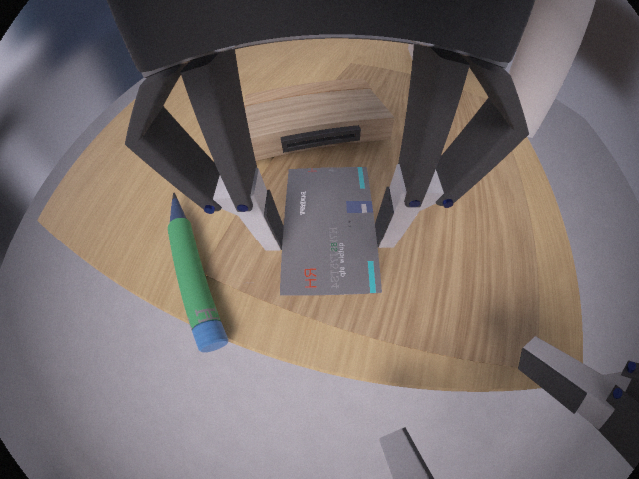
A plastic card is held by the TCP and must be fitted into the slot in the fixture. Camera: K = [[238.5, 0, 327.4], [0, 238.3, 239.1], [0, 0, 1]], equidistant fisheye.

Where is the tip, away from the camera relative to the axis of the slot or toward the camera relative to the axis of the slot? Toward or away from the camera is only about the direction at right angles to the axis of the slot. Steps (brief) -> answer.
Tip at (327, 167), slot at (322, 139)
Gap along the axis ≈ 37.2 mm
Pushed straight in, it lands at (316, 136)
Its miss has a component of 4.8 px toward the camera
Scale that way ≈ 0.97 px/mm
Offset = 4.8 / 0.97 = 4.9 mm
Final answer: toward
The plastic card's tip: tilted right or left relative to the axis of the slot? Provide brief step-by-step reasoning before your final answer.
Tip at (327, 167)
50 mm back along its center line: (329, 233)
If it were straight, that would be at (347, 227)
The difference has a component of 19.5 px left
At about 1.76 px/mm, that's 19.5 / 1.76 = 11.1 mm
Its tail end leans asin(11.1 / 50) = 13° that way, so its tip points right
Final answer: right
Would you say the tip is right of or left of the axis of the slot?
left
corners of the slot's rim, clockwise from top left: (287, 144), (355, 133), (355, 136), (287, 147)
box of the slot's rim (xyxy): [287, 133, 355, 147]
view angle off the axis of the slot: 38°
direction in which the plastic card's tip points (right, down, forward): [-0.02, -0.91, 0.42]
